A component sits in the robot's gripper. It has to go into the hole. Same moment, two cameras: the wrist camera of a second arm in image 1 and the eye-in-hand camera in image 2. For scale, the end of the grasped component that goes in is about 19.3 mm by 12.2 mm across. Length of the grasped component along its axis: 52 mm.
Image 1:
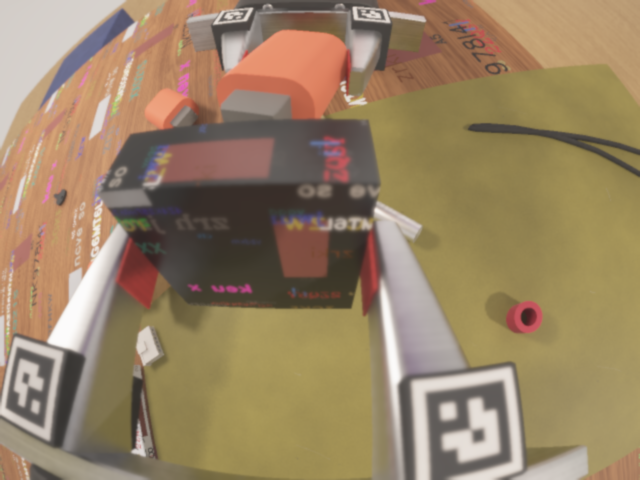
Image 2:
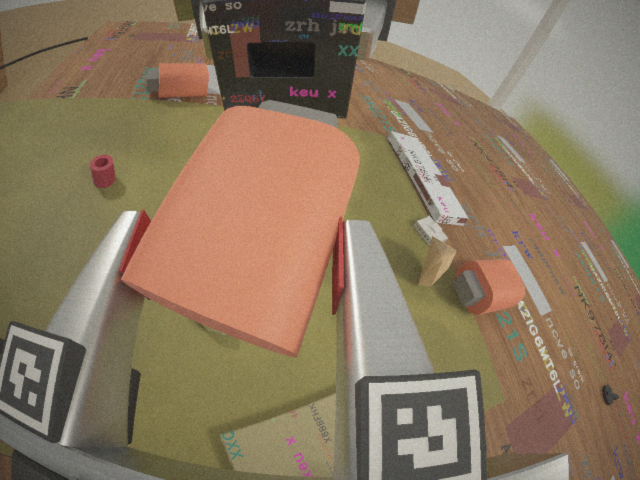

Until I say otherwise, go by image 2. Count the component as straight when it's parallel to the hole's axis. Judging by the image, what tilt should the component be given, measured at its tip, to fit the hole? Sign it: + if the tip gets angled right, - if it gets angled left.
-18°
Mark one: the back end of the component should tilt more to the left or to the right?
right
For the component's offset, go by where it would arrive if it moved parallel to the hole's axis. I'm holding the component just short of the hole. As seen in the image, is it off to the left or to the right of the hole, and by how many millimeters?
To the right, 7.4 mm
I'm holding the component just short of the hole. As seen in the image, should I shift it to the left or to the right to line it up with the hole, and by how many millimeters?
To the left, 7.4 mm
